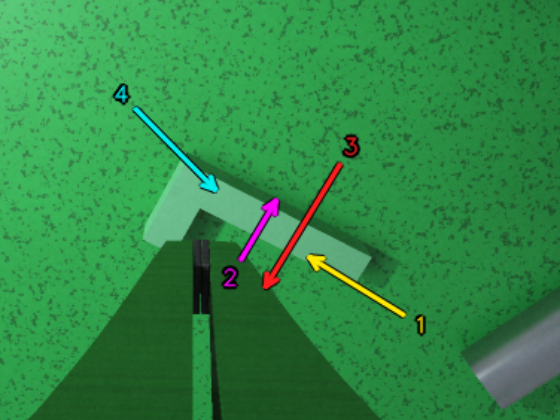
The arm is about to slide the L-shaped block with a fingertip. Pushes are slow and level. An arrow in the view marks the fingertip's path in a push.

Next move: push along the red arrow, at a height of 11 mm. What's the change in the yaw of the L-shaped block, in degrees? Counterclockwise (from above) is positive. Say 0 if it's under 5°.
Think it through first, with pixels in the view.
The push goes from (339, 164) to (265, 286).
In the view, it goes mostly down.
The center of mass is at (248, 217).
The push's line passes right of the center of mass.
Pushing down, right of the center of mass, turns it clockwise.
Answer: -47
